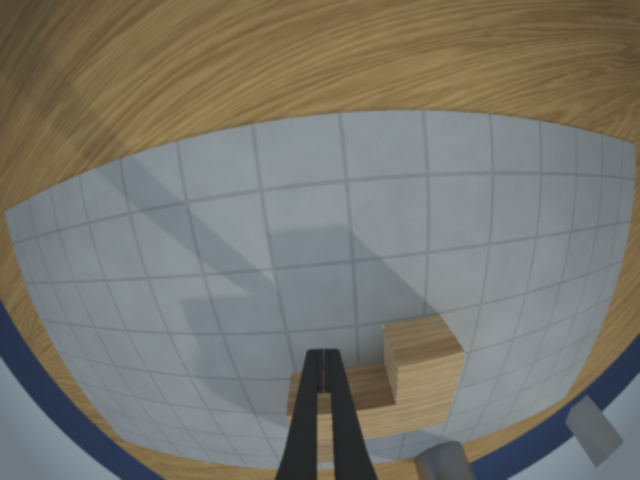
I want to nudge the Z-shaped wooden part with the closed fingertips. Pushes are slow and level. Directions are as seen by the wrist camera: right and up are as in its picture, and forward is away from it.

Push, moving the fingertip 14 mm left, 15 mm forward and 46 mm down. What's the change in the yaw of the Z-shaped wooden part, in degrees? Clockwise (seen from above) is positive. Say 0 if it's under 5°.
-22

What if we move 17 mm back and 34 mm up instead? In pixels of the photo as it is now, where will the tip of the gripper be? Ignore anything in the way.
(323, 281)

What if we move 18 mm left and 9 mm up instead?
(281, 331)

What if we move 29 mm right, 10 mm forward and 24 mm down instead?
(379, 383)

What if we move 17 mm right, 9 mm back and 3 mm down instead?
(365, 366)
